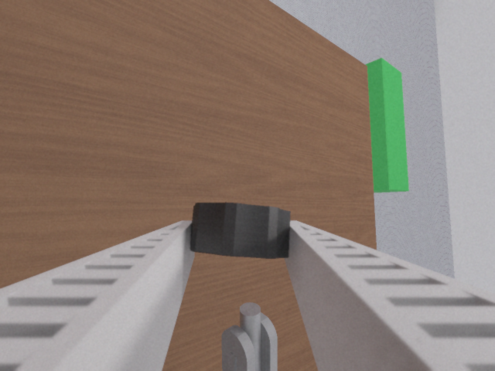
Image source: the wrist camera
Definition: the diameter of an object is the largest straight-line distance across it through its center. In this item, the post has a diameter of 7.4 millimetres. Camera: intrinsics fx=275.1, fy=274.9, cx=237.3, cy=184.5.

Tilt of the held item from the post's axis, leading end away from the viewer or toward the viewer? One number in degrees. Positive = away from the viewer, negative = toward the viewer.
-23
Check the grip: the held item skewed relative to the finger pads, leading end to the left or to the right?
Left
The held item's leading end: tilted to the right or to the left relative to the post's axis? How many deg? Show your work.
Leading end at (237, 253)
10 mm back along its center line: (240, 219)
If it were straight, that would be at (237, 221)
The difference has a component of 2.9 px to the right
At about 3.34 px/mm, that's 2.9 / 3.34 = 0.9 mm
Its tail end leans asin(0.9 / 10) = 5° that way, so its leading end points to the left
Final answer: Left, 5 degrees
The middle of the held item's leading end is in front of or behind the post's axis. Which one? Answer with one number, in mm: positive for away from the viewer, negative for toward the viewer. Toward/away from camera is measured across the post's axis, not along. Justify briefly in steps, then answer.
Leading end at (237, 253), post at (250, 309)
Gap along the axis ≈ 25.1 mm
Pushed straight on, it lands at (239, 325)
Its miss has a component of 16.7 px toward the viewer
Scale that way ≈ 2.05 px/mm
Offset = 16.7 / 2.05 = 8.1 mm
Final answer: -8.1
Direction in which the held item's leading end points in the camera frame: [-0.08, 0.98, -0.18]
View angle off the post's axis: 53 degrees
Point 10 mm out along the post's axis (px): (249, 283)
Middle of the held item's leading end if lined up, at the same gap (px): (249, 241)
